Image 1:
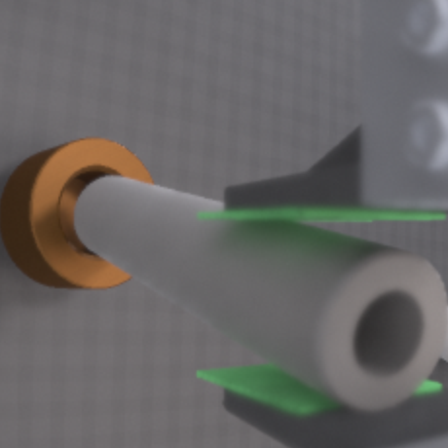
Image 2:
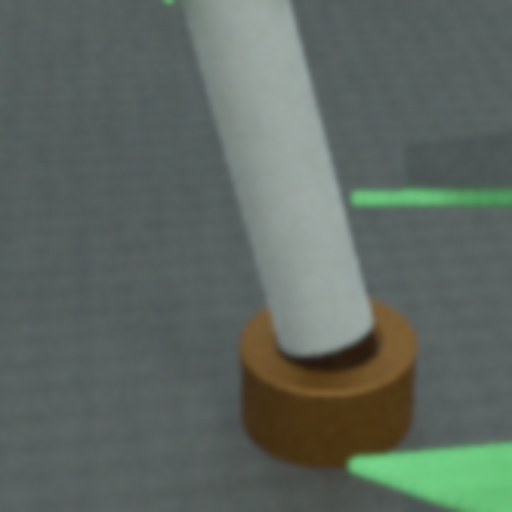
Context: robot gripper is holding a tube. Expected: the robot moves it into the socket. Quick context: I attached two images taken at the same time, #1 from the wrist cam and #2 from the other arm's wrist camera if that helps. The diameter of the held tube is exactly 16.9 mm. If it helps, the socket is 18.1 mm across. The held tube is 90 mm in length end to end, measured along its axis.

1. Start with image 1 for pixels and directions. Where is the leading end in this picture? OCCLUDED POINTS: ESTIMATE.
[112, 216]
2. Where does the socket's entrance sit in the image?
[99, 212]
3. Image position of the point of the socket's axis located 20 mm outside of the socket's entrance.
[154, 204]
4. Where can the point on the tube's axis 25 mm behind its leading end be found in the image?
[154, 234]
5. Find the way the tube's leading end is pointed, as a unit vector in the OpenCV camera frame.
[-0.47, -0.15, 0.87]
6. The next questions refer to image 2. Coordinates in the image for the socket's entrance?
[329, 339]
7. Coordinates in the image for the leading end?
[326, 332]
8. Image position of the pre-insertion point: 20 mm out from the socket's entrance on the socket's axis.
[330, 244]
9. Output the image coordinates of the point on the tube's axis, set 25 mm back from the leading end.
[291, 203]
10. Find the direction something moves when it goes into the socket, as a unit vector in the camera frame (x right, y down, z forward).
[-0.06, 0.87, 0.49]
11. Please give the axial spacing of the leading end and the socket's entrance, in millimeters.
2.8
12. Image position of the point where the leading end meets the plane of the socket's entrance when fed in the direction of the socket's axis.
[326, 344]
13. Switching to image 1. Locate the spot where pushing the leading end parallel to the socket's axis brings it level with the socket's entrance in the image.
[105, 217]
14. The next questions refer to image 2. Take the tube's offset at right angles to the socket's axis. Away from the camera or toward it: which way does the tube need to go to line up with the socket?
away
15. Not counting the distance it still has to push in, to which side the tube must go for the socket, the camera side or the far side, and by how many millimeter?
To the far side, 1.7 mm.
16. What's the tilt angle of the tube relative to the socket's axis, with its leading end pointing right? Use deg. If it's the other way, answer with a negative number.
15
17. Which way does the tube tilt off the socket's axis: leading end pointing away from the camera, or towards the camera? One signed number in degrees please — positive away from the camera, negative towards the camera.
-11
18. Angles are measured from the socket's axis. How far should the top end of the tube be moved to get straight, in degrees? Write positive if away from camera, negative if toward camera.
-11°
